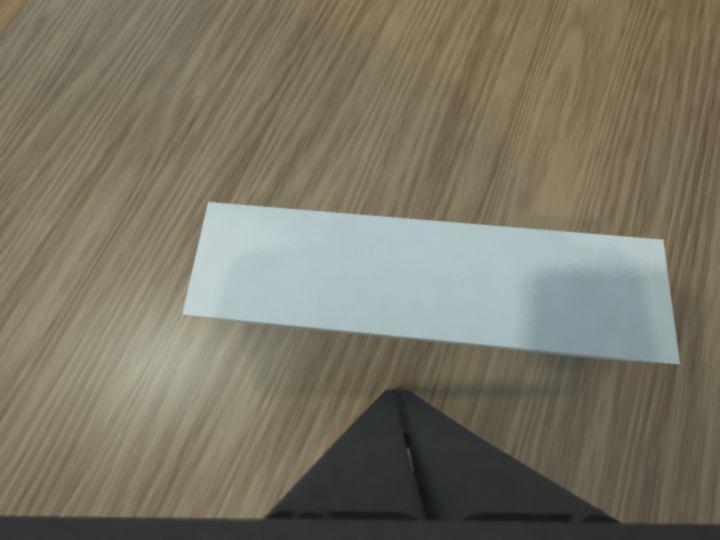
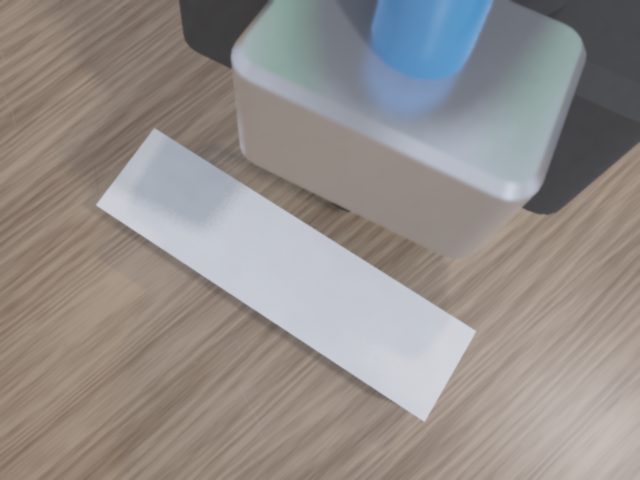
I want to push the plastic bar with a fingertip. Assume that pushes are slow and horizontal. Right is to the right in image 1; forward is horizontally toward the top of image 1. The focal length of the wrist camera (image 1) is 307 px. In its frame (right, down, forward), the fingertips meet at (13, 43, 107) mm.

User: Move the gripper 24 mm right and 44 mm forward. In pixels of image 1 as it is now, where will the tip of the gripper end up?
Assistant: (456, 270)

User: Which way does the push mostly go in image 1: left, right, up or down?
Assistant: up

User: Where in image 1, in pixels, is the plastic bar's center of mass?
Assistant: (417, 285)

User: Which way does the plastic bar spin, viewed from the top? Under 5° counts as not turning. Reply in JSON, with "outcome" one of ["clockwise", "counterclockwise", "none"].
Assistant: {"outcome": "counterclockwise"}

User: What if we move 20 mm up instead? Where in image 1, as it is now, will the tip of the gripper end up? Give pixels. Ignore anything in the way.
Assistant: (403, 406)

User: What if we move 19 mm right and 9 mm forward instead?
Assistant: (448, 367)

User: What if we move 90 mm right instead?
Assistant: (660, 395)

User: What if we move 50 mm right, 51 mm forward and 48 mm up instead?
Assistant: (623, 194)
